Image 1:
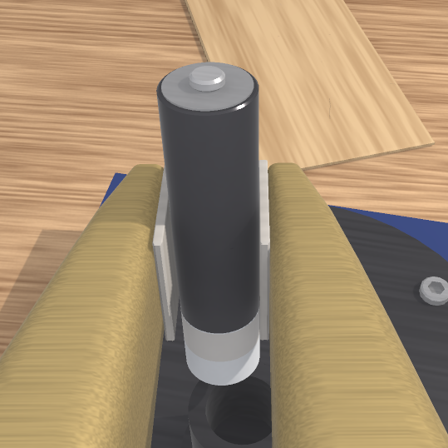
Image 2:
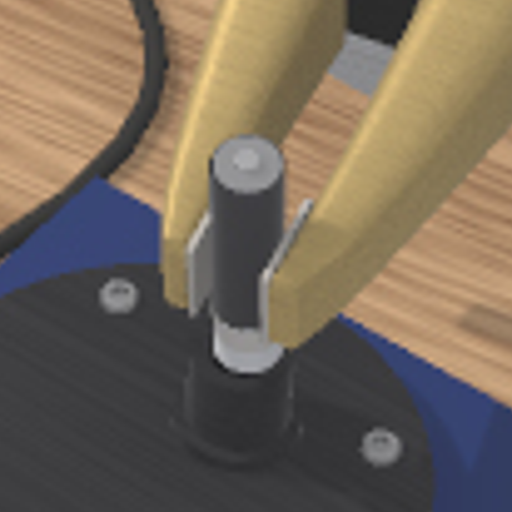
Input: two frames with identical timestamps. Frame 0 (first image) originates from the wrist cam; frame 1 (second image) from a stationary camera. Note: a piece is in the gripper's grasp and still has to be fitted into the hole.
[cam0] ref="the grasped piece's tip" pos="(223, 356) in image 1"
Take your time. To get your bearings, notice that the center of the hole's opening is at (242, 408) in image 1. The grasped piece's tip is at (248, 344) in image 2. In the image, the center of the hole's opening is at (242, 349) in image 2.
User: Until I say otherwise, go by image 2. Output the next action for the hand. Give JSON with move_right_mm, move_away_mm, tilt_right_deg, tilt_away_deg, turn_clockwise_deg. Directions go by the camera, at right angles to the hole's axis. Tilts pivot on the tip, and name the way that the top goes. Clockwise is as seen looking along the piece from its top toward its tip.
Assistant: {"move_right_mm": -0.9, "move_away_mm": 5.3, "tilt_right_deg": 2, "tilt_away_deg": 8, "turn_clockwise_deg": 0}
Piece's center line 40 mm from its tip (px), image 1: (209, 118)
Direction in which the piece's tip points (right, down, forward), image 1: [0.01, 0.75, 0.66]
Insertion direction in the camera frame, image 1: [-0.01, 0.65, 0.76]
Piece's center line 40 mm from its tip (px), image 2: (247, 181)
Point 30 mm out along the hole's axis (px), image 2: (251, 209)
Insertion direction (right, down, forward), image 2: [-0.02, 0.63, 0.77]
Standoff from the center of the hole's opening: 7.1 mm
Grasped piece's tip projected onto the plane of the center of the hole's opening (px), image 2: (246, 376)
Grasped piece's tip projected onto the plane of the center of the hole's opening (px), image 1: (224, 380)
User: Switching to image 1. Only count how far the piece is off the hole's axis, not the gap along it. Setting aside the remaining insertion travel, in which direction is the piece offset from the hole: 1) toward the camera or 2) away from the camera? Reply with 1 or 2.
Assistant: 2
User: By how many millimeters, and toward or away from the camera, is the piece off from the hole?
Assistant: 4.7 mm away from the camera.
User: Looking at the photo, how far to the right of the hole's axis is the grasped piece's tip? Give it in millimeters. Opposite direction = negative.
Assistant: -2.6
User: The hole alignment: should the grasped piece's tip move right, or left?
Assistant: Right
